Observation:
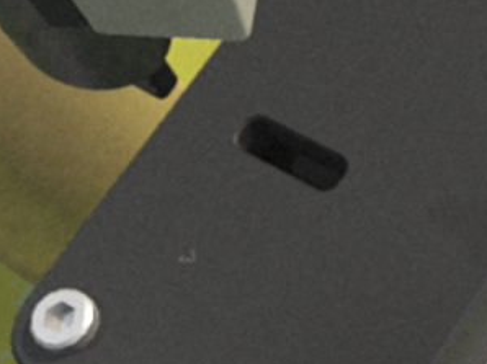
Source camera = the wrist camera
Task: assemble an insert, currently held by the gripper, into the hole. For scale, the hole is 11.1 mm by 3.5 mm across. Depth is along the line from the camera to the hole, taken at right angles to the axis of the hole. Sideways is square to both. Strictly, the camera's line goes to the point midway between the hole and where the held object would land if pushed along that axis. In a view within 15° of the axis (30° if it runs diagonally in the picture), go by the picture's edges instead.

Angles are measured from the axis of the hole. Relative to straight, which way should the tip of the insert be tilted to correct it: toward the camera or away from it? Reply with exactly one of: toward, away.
toward
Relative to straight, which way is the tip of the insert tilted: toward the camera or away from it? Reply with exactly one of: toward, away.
away
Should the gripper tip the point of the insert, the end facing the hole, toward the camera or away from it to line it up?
Toward the camera
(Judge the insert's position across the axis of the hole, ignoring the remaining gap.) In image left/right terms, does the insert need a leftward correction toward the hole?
No
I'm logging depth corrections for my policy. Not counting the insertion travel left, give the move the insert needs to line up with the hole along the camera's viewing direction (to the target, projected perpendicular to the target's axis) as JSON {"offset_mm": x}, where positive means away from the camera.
{"offset_mm": 3.8}
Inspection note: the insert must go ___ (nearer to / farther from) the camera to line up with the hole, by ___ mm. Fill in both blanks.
Farther from, 3.8 mm
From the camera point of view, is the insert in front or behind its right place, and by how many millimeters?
In front, 3.8 mm
